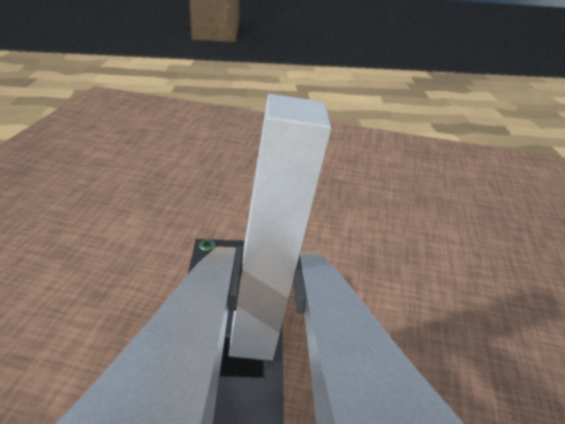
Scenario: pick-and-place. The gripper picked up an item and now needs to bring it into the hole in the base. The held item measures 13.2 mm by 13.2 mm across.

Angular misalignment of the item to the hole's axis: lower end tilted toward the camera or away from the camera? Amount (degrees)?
toward, 1 degree
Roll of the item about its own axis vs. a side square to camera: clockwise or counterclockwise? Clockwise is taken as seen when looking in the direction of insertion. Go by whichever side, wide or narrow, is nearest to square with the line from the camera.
counterclockwise
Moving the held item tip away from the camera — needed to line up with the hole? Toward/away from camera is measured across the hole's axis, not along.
no
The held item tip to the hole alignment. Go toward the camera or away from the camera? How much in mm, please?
toward, 3.7 mm
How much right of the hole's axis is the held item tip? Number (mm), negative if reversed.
3.0
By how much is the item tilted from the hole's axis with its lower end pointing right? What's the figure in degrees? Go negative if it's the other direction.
-6
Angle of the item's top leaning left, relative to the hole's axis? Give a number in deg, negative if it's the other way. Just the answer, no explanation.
-6
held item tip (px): (251, 341)
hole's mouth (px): (241, 355)
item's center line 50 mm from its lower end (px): (277, 213)
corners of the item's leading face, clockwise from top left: (232, 322), (272, 326), (272, 361), (228, 356)
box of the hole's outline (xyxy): [215, 335, 265, 376]
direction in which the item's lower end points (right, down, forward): [-0.16, 0.80, 0.57]
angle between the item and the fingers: 74 degrees
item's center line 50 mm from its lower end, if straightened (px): (256, 212)
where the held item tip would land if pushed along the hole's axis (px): (251, 345)
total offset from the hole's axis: 4.8 mm
